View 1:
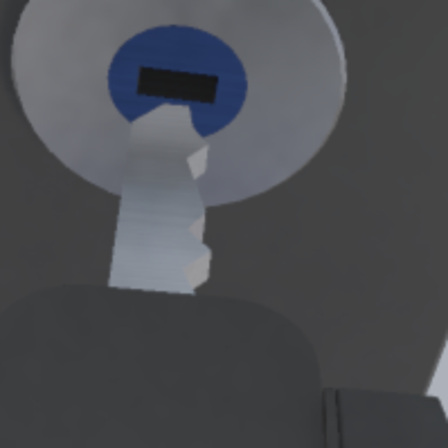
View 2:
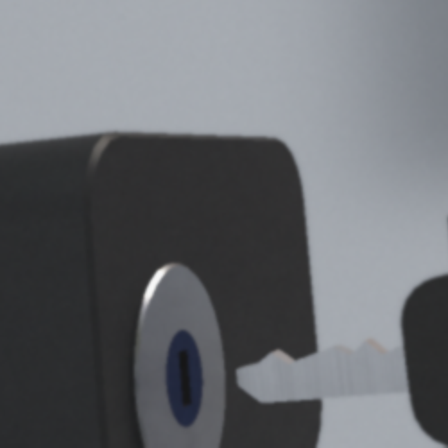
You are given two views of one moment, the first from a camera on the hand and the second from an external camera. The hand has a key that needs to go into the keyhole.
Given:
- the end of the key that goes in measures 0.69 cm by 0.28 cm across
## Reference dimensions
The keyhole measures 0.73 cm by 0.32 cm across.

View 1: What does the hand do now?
Swing the key's back end 2 degrees farther from the camera, pivoting on its tip. Shift the key 3.1 mm farther from the camera. Then guide it straight in.
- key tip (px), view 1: [175, 118]
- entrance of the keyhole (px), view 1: [177, 84]
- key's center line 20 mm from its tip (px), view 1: [160, 279]
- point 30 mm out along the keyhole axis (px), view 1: [145, 323]
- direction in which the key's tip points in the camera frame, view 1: [0.05, -0.63, 0.77]
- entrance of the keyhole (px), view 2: [184, 378]
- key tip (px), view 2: [241, 375]
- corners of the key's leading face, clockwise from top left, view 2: [236, 369], [244, 366], [246, 382], [238, 385]
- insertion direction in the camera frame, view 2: [-0.95, 0.12, 0.30]
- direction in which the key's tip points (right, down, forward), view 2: [-0.93, 0.14, 0.34]
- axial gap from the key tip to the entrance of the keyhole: 9.3 mm
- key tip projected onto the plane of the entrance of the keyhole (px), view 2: [175, 379]
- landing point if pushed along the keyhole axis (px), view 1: [183, 57]
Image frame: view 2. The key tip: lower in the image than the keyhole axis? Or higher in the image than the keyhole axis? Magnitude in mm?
0.1 mm lower
